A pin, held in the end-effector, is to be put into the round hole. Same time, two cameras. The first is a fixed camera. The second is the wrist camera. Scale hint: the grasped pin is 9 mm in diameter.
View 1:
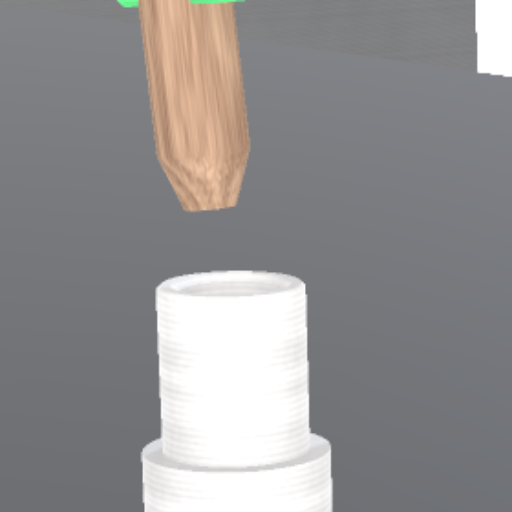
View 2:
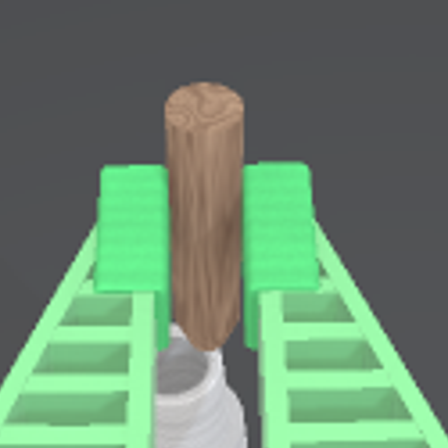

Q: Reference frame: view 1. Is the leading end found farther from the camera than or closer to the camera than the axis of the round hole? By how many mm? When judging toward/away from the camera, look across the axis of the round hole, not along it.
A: farther, 5.4 mm

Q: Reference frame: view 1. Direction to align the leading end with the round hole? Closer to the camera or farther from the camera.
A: closer

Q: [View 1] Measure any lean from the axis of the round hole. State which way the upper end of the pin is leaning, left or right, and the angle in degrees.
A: Left, 5 degrees

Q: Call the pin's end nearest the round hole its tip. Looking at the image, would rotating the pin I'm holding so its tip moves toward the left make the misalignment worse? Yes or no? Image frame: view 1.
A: No

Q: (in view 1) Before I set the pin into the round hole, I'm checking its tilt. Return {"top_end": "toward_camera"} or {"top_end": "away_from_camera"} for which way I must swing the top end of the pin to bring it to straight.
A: {"top_end": "toward_camera"}

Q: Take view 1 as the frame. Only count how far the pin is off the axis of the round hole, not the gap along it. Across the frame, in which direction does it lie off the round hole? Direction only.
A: left

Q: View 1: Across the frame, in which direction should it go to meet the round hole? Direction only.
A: right
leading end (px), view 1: (210, 207)
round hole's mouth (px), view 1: (231, 283)
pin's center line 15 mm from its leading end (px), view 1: (191, 51)
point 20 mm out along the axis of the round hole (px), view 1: (223, 73)
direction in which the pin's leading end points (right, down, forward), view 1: [0.09, 0.97, 0.21]
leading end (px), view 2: (207, 337)
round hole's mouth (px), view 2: (172, 362)
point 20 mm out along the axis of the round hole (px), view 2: (154, 276)
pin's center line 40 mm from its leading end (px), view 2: (204, 120)
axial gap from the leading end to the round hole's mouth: 6.6 mm
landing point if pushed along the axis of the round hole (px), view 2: (211, 363)
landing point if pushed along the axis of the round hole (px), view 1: (212, 273)

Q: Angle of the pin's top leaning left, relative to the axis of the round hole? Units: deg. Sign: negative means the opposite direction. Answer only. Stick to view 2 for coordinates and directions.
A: -5

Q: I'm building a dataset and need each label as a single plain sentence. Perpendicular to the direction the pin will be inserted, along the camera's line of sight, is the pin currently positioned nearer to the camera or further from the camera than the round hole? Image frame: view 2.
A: It is positioned nearer to the camera.

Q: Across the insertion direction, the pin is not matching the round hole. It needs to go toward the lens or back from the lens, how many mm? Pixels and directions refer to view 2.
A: Back from the lens, 1.4 mm.
